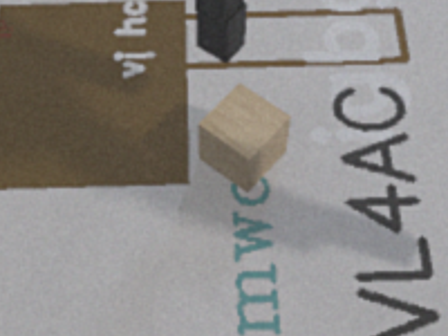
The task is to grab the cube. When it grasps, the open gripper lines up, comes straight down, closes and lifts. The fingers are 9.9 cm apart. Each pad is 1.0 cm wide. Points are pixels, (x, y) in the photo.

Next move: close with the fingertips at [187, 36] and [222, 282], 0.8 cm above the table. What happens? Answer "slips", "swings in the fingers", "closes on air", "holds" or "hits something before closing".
slips
